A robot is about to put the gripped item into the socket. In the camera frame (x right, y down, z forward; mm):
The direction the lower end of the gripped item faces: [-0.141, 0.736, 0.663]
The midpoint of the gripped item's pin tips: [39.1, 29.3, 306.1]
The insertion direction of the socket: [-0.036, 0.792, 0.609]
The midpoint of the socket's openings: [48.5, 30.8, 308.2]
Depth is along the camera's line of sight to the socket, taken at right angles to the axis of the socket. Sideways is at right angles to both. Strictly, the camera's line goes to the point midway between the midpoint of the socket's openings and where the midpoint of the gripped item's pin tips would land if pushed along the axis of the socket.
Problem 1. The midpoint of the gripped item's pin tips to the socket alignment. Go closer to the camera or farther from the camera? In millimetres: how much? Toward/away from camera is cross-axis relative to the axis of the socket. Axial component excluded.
Farther, 2.9 mm
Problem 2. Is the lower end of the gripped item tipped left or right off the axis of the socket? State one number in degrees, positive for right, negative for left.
-7
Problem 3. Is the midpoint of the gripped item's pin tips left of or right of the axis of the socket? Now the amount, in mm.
Left, 9.1 mm
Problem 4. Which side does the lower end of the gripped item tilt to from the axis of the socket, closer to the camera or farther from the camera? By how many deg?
Farther, 3°
